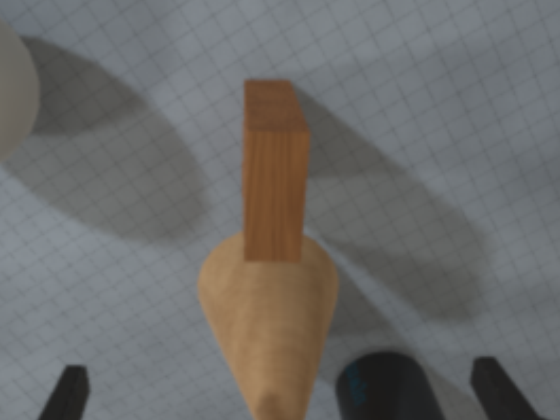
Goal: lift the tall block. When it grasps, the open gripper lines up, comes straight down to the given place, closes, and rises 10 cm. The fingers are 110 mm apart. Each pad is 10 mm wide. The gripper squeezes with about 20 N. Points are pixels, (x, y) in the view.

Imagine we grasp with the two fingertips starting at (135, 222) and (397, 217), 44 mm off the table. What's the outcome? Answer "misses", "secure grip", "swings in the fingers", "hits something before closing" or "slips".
secure grip
